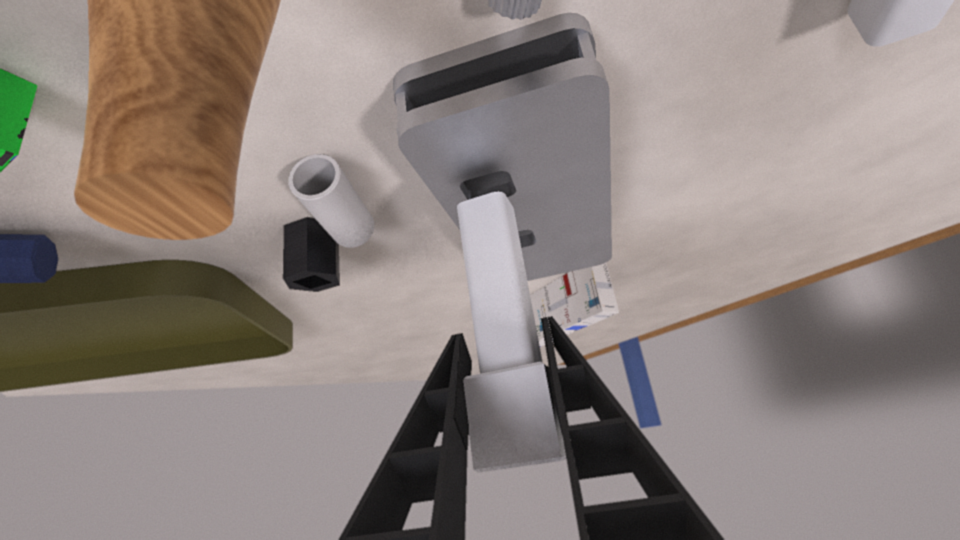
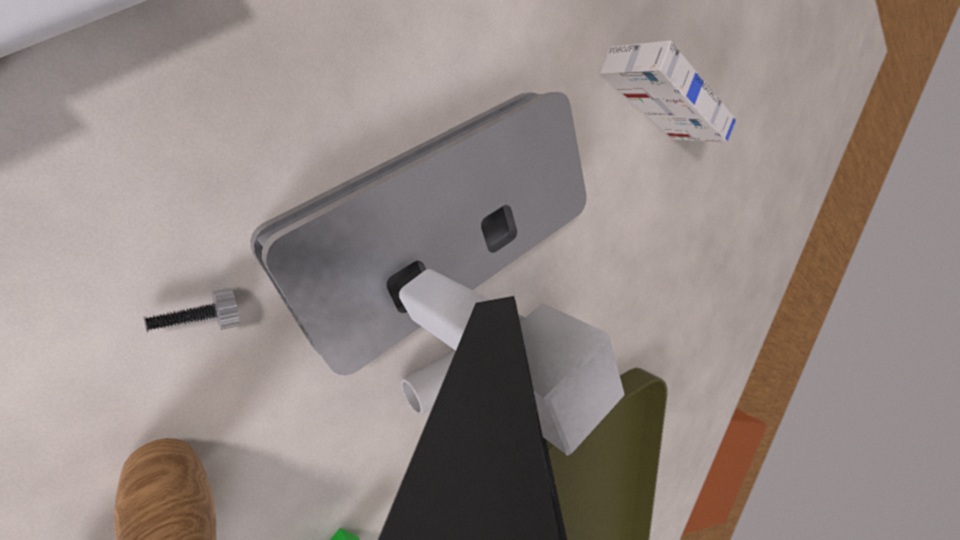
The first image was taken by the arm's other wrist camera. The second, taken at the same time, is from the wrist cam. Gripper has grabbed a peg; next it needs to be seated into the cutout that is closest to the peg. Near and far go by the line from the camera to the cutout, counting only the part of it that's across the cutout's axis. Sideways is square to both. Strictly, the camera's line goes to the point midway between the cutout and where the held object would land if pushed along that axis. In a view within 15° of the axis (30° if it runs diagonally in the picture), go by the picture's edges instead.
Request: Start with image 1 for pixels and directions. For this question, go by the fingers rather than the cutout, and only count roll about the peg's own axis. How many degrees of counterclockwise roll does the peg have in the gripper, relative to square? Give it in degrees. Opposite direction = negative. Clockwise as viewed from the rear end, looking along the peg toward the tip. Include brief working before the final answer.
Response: Across its tip, its midline runs from [463, 215] to [509, 201]
Square in the fingers, that would run from [462, 213] to [510, 202]
So it's rolled about 8° counterclockwise
Final answer: +8

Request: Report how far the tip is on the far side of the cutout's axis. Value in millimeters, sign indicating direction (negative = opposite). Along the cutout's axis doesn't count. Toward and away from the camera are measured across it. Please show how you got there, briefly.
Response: Image 1: tip at [485, 208], cutout at [488, 188]
Image 2: tip at [423, 295], cutout at [410, 287]
Let g be the gap along the axis, d the offset away from image 1's camera, and s the offset to the right in image 1
s ≈ -2.1 mm
In image 1 it looks 6.7 mm out along the axis: 0.85 g + 0.52 d = 6.7
In image 2 it looks 0.2 mm across the axis (down is positive): -0.77 d - 0.63 s = 0.2
Solving: g = 7.0 mm, d = 1.5 mm
Final answer: +1.5
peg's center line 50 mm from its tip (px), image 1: [507, 341]
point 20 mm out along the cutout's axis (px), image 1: [496, 237]
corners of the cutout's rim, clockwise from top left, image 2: [383, 280], [421, 257], [435, 292], [400, 316]
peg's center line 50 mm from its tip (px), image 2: [501, 342]
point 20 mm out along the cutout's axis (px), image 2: [436, 302]
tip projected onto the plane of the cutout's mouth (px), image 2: [414, 290]
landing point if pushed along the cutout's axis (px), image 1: [483, 191]
